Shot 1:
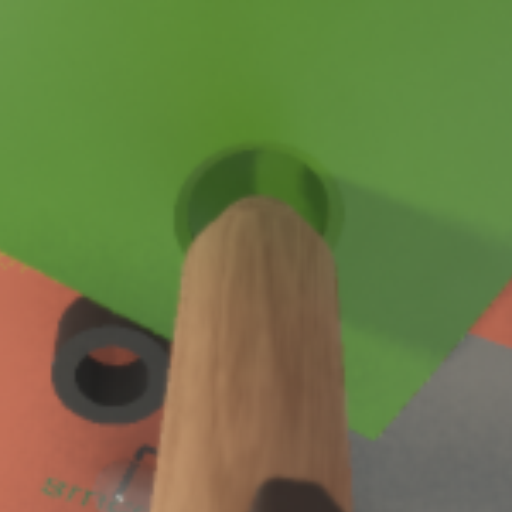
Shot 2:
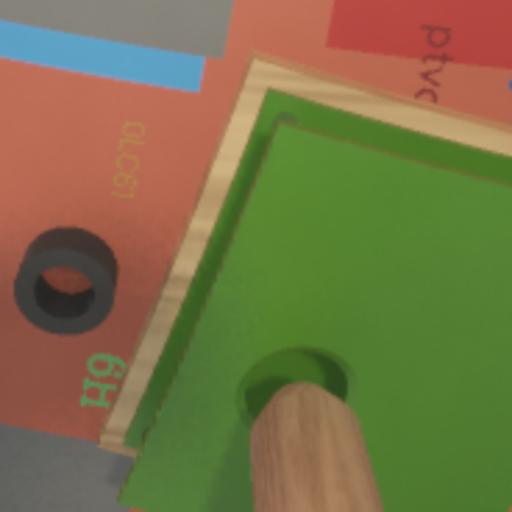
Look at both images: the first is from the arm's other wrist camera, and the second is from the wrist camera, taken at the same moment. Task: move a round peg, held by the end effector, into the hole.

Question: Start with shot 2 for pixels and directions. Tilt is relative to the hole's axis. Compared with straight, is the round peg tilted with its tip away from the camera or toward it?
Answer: It's tilted with its tip away from the camera.

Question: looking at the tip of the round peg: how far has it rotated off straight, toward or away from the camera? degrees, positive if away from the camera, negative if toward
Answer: +4°
